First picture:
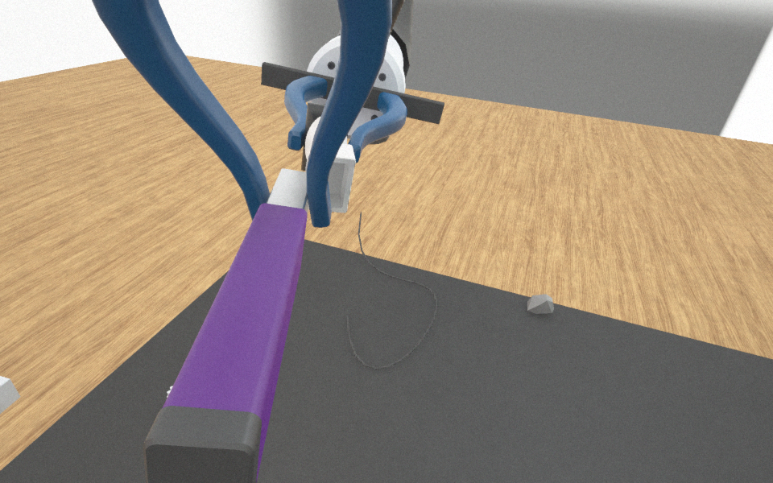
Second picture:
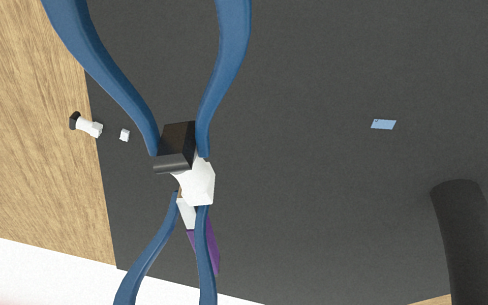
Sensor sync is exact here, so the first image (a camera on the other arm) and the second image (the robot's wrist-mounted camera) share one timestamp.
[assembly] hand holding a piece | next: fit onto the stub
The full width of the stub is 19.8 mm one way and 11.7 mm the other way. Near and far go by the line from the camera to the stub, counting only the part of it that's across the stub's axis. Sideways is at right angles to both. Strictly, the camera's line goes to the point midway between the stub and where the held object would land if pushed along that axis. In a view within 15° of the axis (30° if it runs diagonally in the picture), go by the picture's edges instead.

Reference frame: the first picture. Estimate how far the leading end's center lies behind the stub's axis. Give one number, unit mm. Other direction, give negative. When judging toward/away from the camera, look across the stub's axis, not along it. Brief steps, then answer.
The first picture: leading end at (330, 185), stub at (295, 193)
The second picture: leading end at (202, 189), stub at (185, 189)
Let g be the gap along the axis, d the offset away from the first picture's camera, and s the offset to the right in the first picture
s ≈ 12.6 mm
In the first picture it looks 7.3 mm out along the axis: 0.39 g - 0.92 d + 0.09 s = 7.3
In the second picture it looks -4.1 mm out along the axis: 0.68 g + 0.69 d - 0.24 s = -4.1
Solving: g = 3.6 mm, d = -5.2 mm
So: -5.2

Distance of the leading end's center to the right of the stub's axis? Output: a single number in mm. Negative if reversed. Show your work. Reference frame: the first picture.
Leading end at (330, 185), stub at (295, 193)
Gap along the axis ≈ 3.7 mm
Pushed straight on, it lands at (330, 188)
Its miss has a component of 33.2 px to the right
Scale that way ≈ 2.64 px/mm
Offset = 33.2 / 2.64 = 12.6 mm
So: 12.6

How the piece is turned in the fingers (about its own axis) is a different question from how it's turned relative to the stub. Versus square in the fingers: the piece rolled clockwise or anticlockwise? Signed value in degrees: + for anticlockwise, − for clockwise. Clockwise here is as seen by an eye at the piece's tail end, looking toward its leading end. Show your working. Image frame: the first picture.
Across its leading end, its midline runs from (309, 183) to (351, 187)
Square in the fingers, that would run from (309, 183) to (351, 187)
So it's rolled about 0°
So: 0

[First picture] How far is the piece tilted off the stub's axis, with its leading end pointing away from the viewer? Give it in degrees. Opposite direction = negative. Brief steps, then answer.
Leading end at (330, 185)
10 mm back along its center line: (329, 173)
If it were straight, that would be at (331, 176)
The difference has a component of 2.5 px toward the viewer
At about 2.3 px/mm, that's 2.5 / 2.3 = 1.1 mm
Its tail end leans asin(1.1 / 10) = 6° that way, so its leading end points away from the viewer
So: 6
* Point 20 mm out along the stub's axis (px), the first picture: (300, 176)
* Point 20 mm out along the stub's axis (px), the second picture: (179, 169)
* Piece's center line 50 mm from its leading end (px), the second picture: (174, 140)
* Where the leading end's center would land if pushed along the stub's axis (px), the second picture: (203, 192)

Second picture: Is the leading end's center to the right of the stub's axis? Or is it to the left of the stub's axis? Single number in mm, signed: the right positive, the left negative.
10.6

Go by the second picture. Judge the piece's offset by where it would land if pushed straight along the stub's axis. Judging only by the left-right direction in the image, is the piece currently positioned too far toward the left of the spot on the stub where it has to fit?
No
